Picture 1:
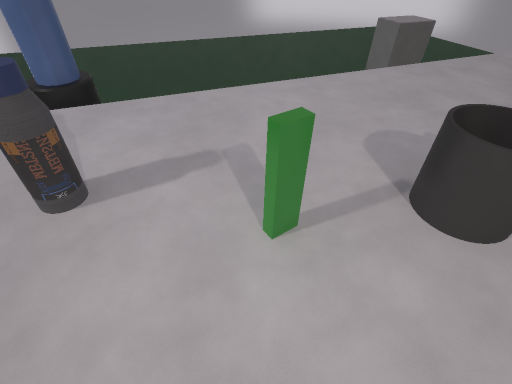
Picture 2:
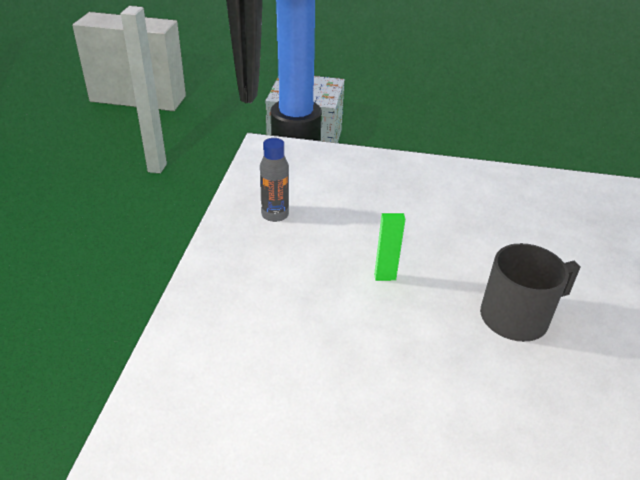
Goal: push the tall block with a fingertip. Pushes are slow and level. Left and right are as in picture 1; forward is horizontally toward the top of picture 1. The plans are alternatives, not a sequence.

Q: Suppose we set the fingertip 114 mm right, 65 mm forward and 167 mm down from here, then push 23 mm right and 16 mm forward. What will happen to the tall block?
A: It starts to tip over.

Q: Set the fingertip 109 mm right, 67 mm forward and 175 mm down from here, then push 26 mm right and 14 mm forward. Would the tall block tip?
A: Yes.

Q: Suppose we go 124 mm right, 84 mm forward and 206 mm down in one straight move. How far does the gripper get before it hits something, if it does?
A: About 234 mm
